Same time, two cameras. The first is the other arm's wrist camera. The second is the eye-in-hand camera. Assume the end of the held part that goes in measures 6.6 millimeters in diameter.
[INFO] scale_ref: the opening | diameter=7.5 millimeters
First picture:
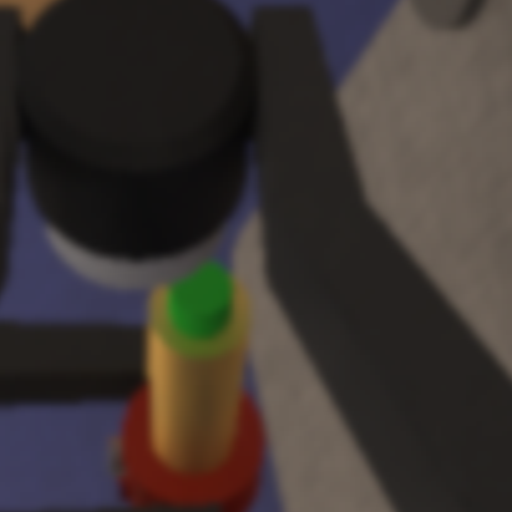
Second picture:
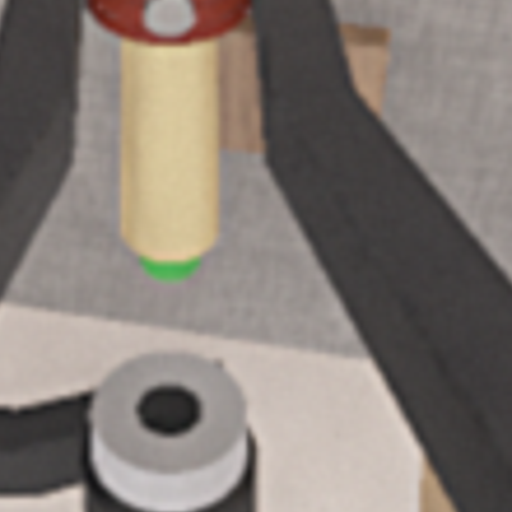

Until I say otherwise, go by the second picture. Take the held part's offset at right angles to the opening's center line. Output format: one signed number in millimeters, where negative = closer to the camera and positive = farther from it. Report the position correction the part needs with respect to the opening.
-6.5
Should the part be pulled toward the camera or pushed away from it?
pulled
